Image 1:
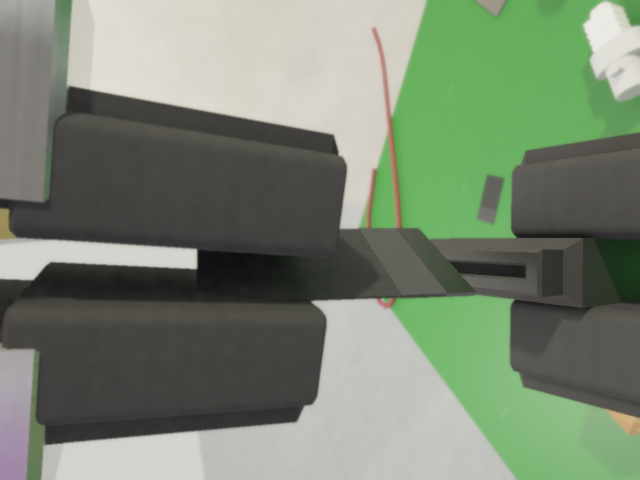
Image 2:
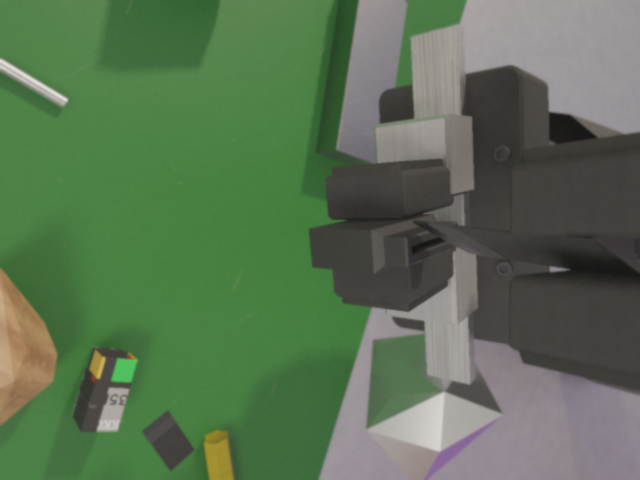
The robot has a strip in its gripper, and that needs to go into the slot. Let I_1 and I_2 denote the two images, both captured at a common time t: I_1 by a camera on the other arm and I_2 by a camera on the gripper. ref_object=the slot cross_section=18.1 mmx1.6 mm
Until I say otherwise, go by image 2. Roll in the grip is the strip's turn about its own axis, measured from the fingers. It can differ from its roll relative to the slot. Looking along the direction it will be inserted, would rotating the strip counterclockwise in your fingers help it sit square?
Yes

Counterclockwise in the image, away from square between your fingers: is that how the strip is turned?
No

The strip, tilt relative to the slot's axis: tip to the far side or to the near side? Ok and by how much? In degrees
18° to the far side

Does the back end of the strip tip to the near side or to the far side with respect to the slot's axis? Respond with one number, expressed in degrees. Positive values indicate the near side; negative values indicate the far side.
+18

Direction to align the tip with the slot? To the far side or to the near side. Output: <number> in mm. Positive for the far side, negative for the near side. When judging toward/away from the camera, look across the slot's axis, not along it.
+1.7

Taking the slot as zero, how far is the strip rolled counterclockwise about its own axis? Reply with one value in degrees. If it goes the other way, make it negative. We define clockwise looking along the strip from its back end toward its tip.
-29

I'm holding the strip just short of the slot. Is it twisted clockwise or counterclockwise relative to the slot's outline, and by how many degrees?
Clockwise, 29 degrees.

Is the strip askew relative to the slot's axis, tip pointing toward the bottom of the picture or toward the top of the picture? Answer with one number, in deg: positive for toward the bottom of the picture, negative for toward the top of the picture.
-4

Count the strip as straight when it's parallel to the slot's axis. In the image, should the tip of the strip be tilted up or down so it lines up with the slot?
down

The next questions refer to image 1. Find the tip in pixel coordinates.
[443, 258]

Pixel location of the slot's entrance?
[463, 268]

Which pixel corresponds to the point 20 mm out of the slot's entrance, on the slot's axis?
[348, 271]

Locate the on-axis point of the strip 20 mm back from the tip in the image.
[303, 260]

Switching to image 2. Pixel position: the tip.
[442, 237]

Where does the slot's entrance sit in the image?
[435, 242]

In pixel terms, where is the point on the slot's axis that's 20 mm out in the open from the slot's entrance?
[539, 247]

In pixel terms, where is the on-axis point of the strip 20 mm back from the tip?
[534, 250]

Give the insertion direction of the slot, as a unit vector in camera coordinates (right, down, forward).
[-0.74, -0.04, 0.67]

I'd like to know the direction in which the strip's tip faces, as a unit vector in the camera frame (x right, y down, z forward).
[-0.50, -0.11, 0.86]

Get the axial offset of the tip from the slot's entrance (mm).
2.4

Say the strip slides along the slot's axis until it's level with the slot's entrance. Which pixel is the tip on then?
[431, 237]

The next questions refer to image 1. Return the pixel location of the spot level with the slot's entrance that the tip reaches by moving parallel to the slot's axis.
[455, 258]

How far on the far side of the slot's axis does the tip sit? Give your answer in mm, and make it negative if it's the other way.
+1.4

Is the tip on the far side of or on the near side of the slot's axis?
Far side

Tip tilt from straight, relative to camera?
18° toward the camera.
